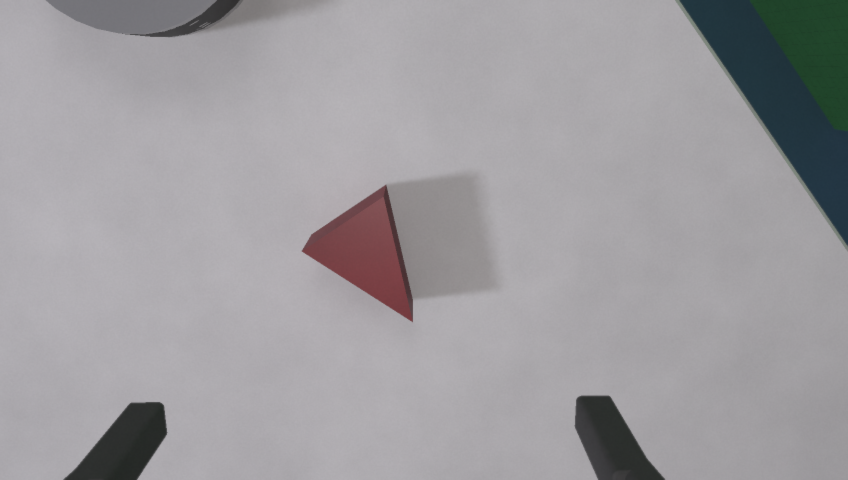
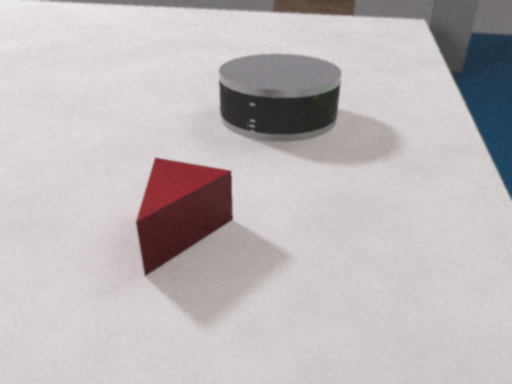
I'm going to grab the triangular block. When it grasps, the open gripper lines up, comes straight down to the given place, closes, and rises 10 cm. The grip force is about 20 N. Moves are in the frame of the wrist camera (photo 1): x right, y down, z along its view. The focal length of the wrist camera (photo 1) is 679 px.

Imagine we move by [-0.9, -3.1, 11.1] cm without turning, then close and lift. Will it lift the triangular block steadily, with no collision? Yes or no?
No

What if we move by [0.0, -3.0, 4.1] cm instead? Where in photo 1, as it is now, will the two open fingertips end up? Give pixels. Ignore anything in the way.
[222, 270] and [542, 266]

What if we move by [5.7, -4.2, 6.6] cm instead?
[428, 229] and [710, 226]

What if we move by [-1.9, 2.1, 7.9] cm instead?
[199, 419] and [465, 415]

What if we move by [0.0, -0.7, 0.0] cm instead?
[166, 385] and [574, 379]

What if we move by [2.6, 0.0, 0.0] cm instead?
[286, 418] and [693, 412]

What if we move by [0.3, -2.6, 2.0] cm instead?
[209, 292] and [568, 287]
